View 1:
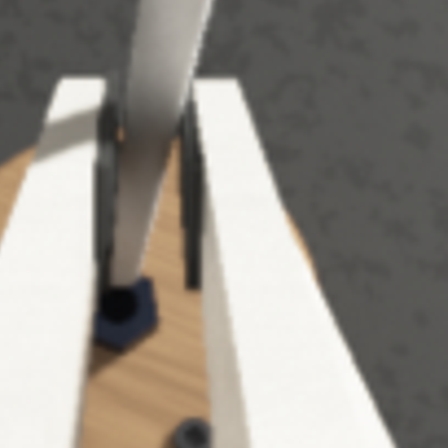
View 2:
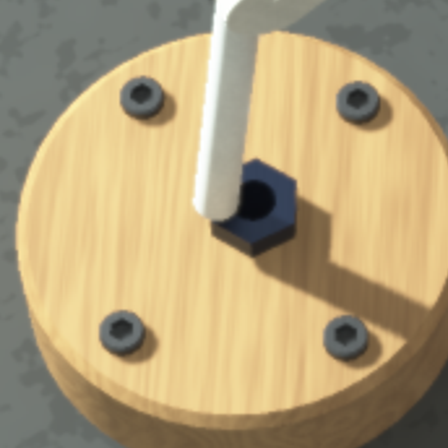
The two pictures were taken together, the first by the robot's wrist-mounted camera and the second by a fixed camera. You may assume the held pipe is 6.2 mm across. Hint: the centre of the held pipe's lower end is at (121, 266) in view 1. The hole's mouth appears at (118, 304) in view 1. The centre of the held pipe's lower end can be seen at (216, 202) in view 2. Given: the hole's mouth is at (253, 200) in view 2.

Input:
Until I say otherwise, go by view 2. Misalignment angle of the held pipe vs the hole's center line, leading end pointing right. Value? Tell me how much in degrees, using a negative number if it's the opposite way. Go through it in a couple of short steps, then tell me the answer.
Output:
Leading end at (216, 202)
30 mm back along its center line: (230, 79)
If it were straight, that would be at (202, 97)
The difference has a component of 30.0 px right
At about 7.36 px/mm, that's 30.0 / 7.36 = 4.1 mm
Its rear end leans asin(4.1 / 30) = 8° that way, so its leading end points left
Final answer: -8

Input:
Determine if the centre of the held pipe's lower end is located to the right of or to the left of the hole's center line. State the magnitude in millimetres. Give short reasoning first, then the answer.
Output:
Leading end at (216, 202), hole at (253, 200)
Gap along the axis ≈ 2.2 mm
Pushed straight in, it lands at (216, 209)
Its miss has a component of 37.2 px left
Scale that way ≈ 7.01 px/mm
Offset = 37.2 / 7.01 = 5.3 mm
Final answer: left, 5.3 mm

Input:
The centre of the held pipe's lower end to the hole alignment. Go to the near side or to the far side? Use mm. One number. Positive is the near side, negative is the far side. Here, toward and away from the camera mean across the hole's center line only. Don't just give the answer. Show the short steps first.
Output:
View 2: leading end at (216, 202), hole at (253, 200)
View 1: leading end at (121, 266), hole at (118, 304)
Let g be the gap along the axis, d the offset away from view 2's camera, and s the offset to the right in view 2
s ≈ -5.3 mm
In view 2 it looks 0.3 mm out along the axis: 0.48 g + 0.88 d + 0.01 s = 0.3
In view 1 it looks 0.5 mm across the axis (right is positive): 0.97 d - 0.24 s = 0.5
Solving: g = 2.2 mm, d = -0.8 mm
Final answer: -0.8

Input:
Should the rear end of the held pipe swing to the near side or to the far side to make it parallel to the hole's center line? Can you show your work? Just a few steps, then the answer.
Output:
Leading end at (216, 202)
30 mm back along its center line: (230, 79)
If it were straight, that would be at (202, 97)
The difference has a component of 15.9 px to the far side
At about 6.34 px/mm, that's 15.9 / 6.34 = 2.5 mm
Its rear end leans asin(2.5 / 30) = 5° that way, so its leading end points to the near side
Final answer: near side
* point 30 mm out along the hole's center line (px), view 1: (117, 222)
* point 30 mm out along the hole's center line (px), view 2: (241, 96)
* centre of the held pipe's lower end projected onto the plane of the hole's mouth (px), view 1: (121, 272)

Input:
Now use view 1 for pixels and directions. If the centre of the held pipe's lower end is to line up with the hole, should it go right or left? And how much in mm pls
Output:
left, 0.5 mm
